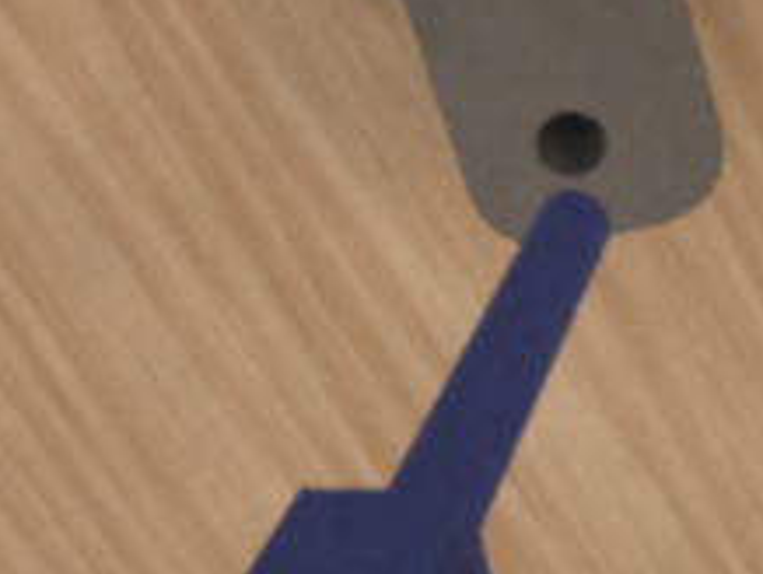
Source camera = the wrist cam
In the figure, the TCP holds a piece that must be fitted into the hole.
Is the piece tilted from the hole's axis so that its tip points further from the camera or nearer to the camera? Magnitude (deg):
1° further
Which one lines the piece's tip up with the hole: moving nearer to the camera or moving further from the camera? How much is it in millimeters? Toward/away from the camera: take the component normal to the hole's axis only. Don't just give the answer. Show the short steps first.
Tip at [574, 223], hole at [570, 145]
Gap along the axis ≈ 18.4 mm
Pushed straight in, it lands at [571, 148]
Its miss has a component of 2.8 px further from the camera
Scale that way ≈ 7.03 px/mm
Offset = 2.8 / 7.03 = 0.4 mm
Final answer: 0.4 mm nearer
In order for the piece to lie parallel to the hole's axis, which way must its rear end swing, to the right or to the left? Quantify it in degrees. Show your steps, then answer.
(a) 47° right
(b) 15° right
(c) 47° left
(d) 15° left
Tip at [574, 223]
50 mm back along its center line: [431, 514]
If it were straight, that would be at [587, 540]
The difference has a component of 156.2 px to the left
At about 11.97 px/mm, that's 156.2 / 11.97 = 13.0 mm
Its rear end leans asin(13.0 / 50) = 15° that way, so its tip points to the right
Final answer: b
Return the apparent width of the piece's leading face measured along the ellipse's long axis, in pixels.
76
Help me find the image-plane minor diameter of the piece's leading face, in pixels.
63
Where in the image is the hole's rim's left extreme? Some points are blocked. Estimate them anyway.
[535, 146]
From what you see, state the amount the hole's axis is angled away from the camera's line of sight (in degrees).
28
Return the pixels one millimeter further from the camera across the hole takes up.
7.0
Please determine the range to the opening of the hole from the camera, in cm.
18.7 cm
